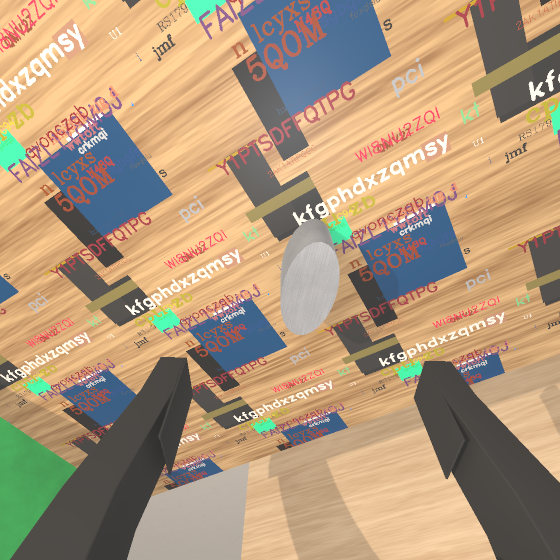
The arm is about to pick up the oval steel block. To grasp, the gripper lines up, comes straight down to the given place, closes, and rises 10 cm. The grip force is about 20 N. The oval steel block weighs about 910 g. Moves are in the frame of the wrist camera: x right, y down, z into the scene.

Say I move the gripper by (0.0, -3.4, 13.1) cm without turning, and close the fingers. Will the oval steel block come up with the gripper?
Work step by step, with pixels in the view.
Open fingertips: (234, 285) and (351, 287)
Their height above the table: 3.4 cm
Way in: clear.
The fingers overlap it by 1.0 cm from their tips.
Width at the pads: 4.0 cm
Once gripped, the pads press on it head-on.
Weight: about 910 g
Center of mass: (307, 277), 0.1 cm horizontally from the middle of where it's gripped
The pads can hold that.
Answer: Yes

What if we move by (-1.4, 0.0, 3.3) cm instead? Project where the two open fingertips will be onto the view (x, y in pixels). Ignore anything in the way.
(178, 358) and (363, 360)

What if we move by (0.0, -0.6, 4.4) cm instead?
(211, 341) and (385, 343)

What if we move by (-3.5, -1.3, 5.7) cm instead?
(152, 324) and (314, 327)

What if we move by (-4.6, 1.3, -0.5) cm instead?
(66, 415) and (304, 418)
